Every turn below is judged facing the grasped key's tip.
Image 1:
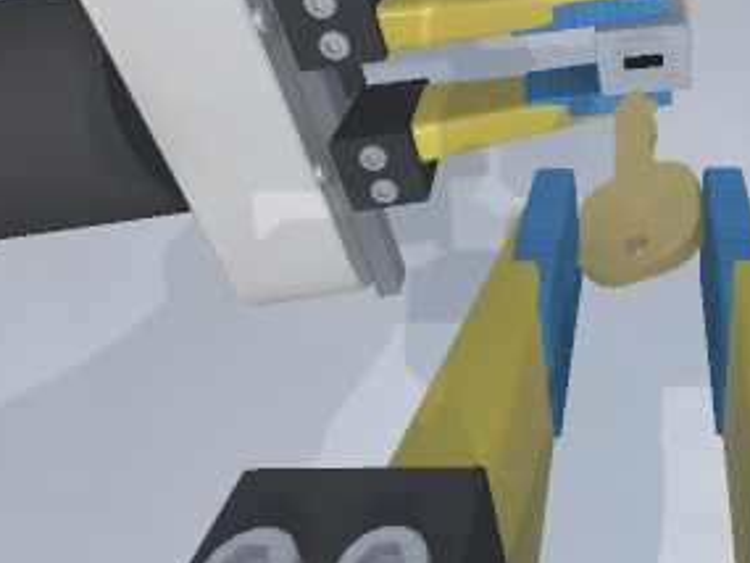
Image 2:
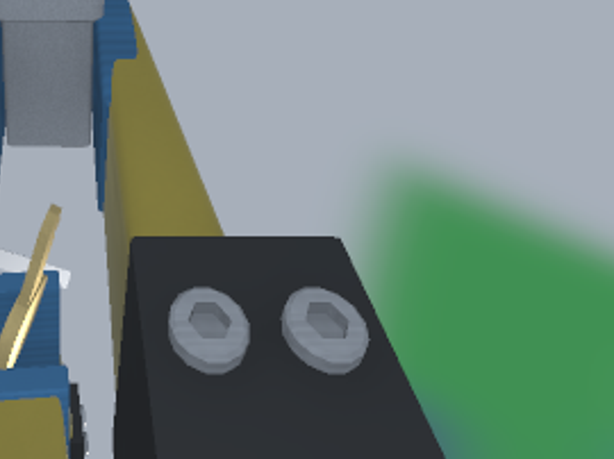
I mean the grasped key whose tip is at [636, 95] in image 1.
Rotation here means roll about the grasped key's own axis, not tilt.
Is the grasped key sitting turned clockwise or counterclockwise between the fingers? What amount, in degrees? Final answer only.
23.6° clockwise
